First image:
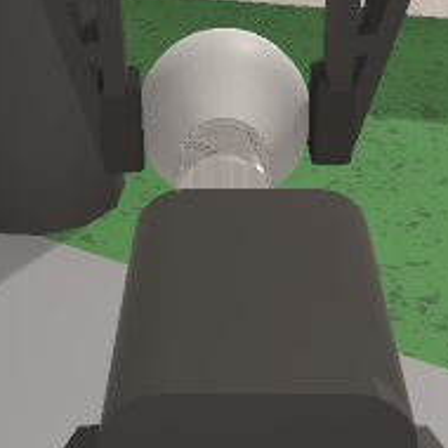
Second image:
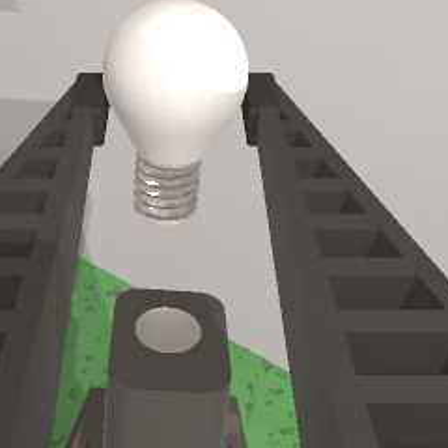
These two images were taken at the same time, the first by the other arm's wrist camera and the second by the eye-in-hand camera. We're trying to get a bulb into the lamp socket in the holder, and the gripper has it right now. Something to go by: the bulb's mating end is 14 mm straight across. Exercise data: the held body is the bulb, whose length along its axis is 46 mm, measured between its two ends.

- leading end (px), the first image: [223, 199]
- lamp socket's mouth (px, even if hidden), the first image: [247, 327]
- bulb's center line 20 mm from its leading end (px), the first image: [224, 144]
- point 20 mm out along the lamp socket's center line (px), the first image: [245, 244]
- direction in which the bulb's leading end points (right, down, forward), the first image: [0.01, 0.52, -0.86]
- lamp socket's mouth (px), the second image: [168, 329]
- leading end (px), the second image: [164, 209]
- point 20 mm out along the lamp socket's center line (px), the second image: [175, 252]
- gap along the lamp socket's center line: 0.031 m
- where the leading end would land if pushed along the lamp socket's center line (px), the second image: [154, 331]
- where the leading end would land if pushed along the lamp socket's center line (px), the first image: [220, 320]

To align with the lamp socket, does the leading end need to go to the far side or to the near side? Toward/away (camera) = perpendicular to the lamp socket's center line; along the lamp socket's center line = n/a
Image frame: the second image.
far side

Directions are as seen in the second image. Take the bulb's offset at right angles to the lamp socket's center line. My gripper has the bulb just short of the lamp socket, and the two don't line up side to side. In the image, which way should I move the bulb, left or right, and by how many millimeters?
Right, 3 mm

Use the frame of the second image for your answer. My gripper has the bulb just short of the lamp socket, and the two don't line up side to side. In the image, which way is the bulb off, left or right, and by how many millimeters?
Left, 3 mm

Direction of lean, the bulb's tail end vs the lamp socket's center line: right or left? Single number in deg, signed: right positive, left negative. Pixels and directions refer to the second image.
0

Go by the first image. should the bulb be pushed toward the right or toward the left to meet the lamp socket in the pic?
toward the right

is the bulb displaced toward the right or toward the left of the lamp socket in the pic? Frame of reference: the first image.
toward the left
